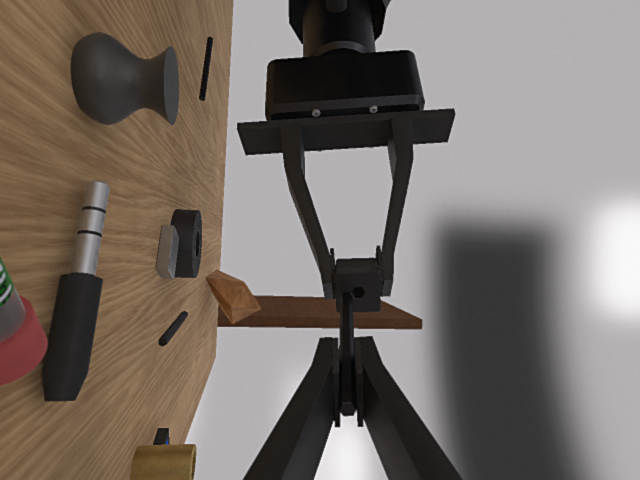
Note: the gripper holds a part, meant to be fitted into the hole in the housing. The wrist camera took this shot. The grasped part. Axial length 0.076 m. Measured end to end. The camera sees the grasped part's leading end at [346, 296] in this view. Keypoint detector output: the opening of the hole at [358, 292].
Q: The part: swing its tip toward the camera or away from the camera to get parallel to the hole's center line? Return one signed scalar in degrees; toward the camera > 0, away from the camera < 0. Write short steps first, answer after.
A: Tip at [346, 296]
50 mm back along its center line: [347, 359]
If it were straight, that would be at [347, 352]
The difference has a component of 6.5 px away from the camera
At about 2.61 px/mm, that's 6.5 / 2.61 = 2.5 mm
Its back end leans asin(2.5 / 50) = 3° that way, so its tip points toward the camera
Answer: -3
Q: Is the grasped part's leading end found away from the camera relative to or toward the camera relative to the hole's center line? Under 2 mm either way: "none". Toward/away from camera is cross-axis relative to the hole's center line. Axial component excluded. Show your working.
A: Tip at [346, 296], hole at [358, 292]
Gap along the axis ≈ 2.7 mm
Pushed straight in, it lands at [346, 294]
Its miss has a component of 0.7 px away from the camera
Scale that way ≈ 2.02 px/mm
Offset = 0.7 / 2.02 = 0.3 mm
Answer: none
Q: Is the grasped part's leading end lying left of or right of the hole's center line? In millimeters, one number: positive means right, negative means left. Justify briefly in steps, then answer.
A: Tip at [346, 296], hole at [358, 292]
Gap along the axis ≈ 2.7 mm
Pushed straight in, it lands at [346, 294]
Its miss has a component of 11.9 px left
Scale that way ≈ 2.16 px/mm
Offset = 11.9 / 2.16 = 5.5 mm
Answer: -5.5
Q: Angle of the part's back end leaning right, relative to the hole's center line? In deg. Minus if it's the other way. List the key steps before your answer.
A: Tip at [346, 296]
50 mm back along its center line: [347, 359]
If it were straight, that would be at [347, 352]
The difference has a component of 1.2 px left
At about 2.9 px/mm, that's 1.2 / 2.9 = 0.4 mm
Its back end leans asin(0.4 / 50) = 0° that way
Answer: 0
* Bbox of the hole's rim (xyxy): [352, 287, 364, 298]
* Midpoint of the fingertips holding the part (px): [346, 362]
